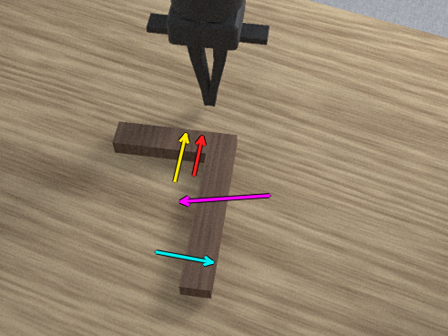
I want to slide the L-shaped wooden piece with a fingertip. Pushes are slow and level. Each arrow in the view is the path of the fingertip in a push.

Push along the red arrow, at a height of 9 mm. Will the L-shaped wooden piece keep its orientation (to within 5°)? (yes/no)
yes
